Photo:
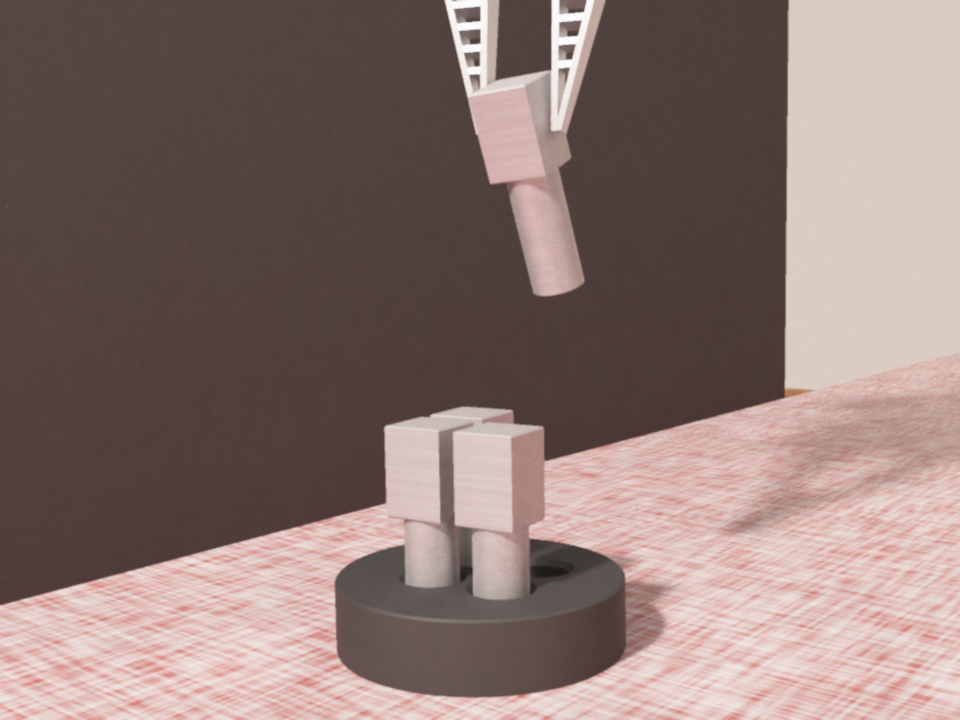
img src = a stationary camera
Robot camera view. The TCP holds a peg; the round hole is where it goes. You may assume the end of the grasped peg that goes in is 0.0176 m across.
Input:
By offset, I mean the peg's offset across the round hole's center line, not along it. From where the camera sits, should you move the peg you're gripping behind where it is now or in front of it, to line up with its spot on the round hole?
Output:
In front
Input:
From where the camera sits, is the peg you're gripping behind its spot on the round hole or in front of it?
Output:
Behind
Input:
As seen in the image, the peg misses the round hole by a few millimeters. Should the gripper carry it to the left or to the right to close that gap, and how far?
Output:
To the left, 7 mm
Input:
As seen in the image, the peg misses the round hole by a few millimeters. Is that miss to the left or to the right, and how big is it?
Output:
To the right, 7 mm
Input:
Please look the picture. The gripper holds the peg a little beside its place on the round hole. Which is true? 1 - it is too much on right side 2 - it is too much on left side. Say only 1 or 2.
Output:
1
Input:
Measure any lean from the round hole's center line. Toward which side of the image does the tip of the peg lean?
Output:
Right
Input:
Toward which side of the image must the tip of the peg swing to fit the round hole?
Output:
Left
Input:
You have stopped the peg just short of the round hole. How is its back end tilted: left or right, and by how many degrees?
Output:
Left, 12°
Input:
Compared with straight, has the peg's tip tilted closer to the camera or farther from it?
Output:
Farther from the camera.
